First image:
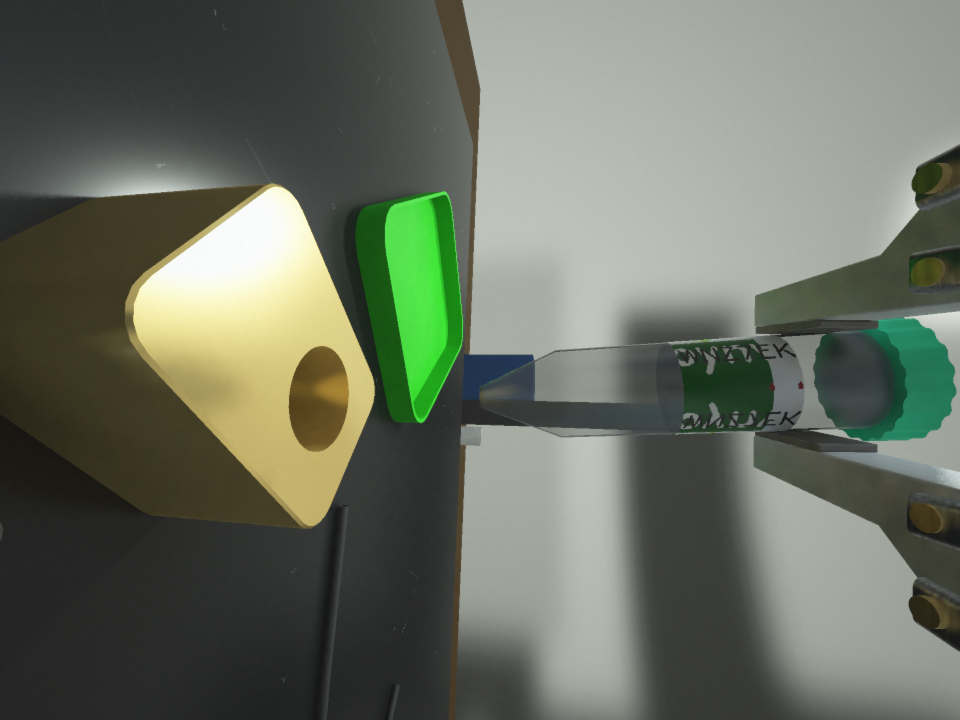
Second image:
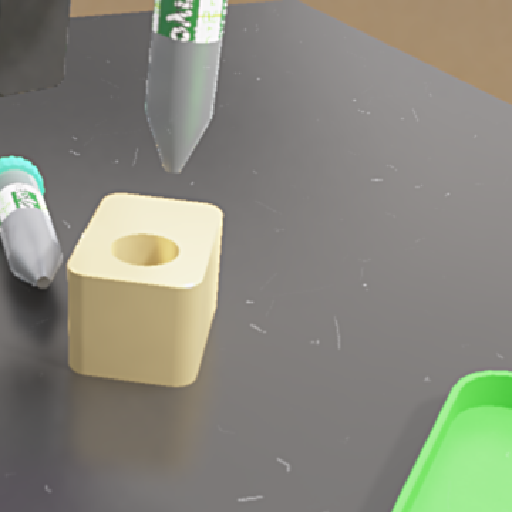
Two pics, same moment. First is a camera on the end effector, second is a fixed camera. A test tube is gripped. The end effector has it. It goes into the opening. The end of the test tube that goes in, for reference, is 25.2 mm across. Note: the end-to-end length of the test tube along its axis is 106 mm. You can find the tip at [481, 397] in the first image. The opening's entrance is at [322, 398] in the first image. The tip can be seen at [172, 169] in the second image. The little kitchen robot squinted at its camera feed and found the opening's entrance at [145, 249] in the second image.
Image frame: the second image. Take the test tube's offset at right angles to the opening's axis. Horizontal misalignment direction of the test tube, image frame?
right
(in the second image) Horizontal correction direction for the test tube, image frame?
left
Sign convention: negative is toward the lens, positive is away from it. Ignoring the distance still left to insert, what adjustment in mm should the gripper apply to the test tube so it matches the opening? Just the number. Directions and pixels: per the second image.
13.0
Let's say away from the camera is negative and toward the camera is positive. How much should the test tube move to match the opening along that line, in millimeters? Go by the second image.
-13.0 mm
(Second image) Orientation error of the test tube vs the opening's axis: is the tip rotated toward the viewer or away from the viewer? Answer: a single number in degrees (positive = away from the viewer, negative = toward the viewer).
-2.3
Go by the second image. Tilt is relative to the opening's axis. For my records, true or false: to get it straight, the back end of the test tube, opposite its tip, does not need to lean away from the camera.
True
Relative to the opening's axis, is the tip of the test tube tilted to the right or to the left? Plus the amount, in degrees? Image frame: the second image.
3.3 degrees left
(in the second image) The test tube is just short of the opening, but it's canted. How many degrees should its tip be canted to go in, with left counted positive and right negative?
-3.3°
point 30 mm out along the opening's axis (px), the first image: [426, 401]
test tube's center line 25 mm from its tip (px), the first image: [566, 393]
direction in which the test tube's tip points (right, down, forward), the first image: [-0.98, 0.06, 0.17]
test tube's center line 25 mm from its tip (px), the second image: [179, 106]
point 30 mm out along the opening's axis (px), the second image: [147, 182]
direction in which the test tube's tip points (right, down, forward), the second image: [-0.13, 0.86, 0.50]
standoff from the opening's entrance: 41.9 mm
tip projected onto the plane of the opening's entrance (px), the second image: [167, 265]
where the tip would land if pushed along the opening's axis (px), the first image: [351, 394]
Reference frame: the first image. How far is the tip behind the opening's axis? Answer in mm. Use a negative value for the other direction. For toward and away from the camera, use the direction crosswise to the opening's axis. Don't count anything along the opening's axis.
16.1
